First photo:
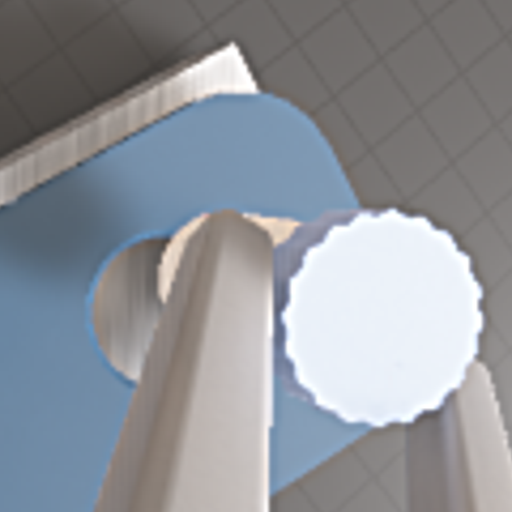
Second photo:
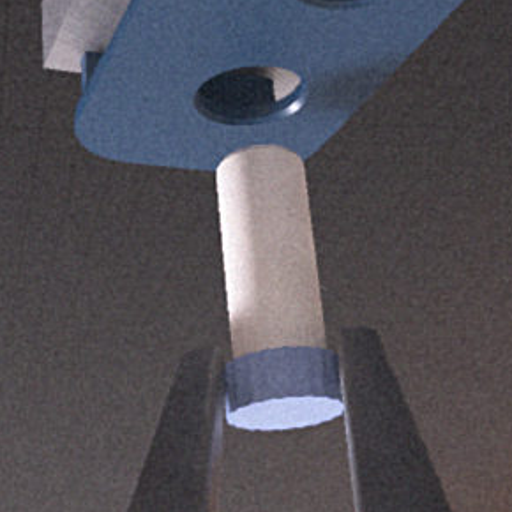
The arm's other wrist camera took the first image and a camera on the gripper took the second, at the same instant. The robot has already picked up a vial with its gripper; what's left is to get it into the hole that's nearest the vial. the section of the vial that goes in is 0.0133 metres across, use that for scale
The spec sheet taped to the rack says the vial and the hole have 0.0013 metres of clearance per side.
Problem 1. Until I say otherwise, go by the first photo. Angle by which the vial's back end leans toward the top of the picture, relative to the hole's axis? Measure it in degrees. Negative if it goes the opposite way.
-2
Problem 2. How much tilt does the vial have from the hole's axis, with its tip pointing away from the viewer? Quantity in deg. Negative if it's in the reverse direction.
1
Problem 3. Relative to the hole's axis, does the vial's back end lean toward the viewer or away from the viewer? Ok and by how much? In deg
Toward, 1 degree
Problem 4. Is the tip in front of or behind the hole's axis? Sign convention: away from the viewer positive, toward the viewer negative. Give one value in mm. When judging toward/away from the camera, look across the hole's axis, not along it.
1.7
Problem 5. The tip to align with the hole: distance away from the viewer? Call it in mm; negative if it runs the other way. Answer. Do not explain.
-1.7
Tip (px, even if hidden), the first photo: (220, 278)
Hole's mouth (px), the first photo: (167, 312)
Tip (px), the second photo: (259, 164)
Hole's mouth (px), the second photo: (251, 97)
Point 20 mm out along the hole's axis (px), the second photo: (264, 217)
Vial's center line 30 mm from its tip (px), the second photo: (279, 349)
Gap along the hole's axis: 9.0 mm
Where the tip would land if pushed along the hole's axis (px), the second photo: (254, 112)
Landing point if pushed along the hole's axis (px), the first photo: (191, 273)
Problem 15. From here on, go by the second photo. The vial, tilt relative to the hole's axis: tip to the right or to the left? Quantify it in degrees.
0 degrees
